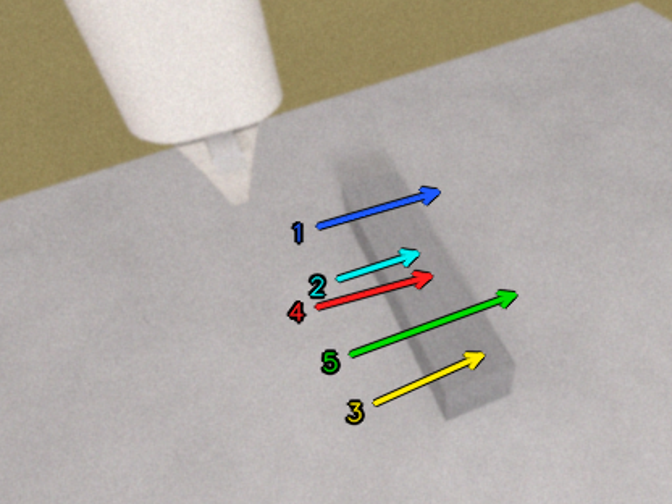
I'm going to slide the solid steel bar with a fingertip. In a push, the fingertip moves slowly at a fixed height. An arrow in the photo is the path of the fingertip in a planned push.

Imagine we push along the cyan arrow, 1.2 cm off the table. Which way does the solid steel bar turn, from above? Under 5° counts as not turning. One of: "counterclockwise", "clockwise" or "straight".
clockwise
